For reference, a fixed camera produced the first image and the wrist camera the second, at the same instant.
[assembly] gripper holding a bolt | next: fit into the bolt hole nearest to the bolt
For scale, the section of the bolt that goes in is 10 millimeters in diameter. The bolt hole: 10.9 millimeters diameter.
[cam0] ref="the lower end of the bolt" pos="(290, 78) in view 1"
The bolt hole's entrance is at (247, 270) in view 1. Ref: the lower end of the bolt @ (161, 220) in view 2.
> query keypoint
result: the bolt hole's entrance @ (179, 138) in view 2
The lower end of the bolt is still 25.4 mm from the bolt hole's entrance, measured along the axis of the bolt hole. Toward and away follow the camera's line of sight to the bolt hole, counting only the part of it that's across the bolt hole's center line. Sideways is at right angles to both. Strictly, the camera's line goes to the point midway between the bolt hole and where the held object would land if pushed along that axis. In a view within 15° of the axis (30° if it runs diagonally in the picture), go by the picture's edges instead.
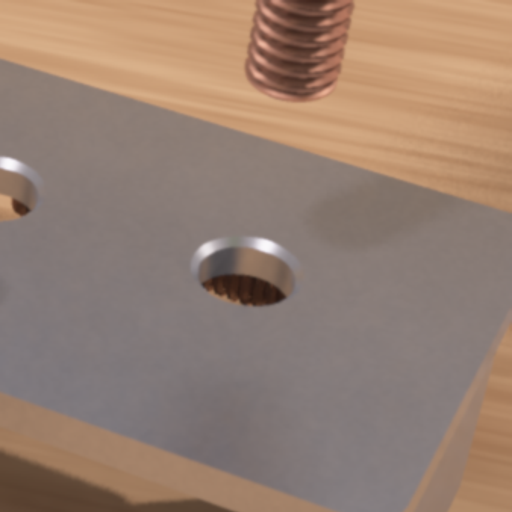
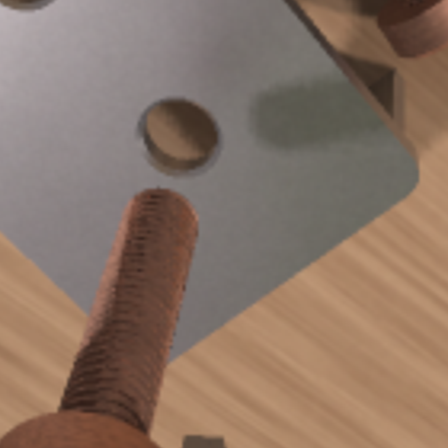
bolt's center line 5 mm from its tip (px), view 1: (298, 37)
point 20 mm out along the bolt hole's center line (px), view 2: (158, 201)
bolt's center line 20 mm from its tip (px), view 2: (139, 299)
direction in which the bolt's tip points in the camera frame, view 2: [0.00, -0.61, 0.79]
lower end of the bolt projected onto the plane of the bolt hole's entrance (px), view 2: (187, 138)
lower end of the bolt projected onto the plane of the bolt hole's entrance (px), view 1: (256, 268)
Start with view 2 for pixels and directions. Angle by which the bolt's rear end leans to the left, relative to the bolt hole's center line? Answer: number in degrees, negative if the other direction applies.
-1
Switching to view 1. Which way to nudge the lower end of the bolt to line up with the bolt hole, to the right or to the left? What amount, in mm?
left, 1.0 mm
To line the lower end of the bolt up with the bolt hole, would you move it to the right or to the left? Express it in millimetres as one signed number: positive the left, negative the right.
1.0
